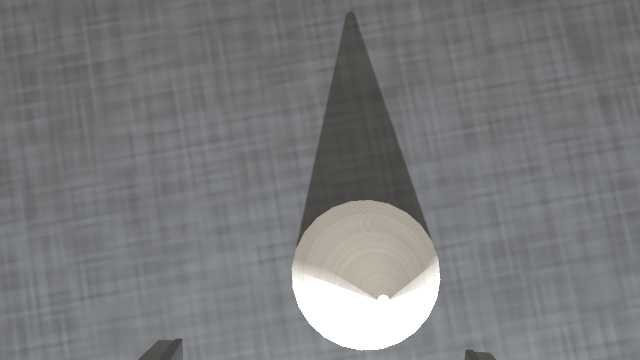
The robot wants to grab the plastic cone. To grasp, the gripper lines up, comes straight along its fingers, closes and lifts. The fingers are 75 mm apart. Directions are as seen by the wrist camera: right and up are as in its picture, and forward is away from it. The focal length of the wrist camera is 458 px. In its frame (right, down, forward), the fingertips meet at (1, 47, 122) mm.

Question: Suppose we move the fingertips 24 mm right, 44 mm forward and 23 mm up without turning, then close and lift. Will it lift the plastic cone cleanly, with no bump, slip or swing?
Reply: No

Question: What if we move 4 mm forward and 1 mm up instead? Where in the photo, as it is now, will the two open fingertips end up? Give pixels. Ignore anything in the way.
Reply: (187, 340) and (459, 350)

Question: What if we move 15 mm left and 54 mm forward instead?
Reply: (187, 298) and (381, 305)

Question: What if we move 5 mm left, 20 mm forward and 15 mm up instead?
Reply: (186, 280) and (427, 289)
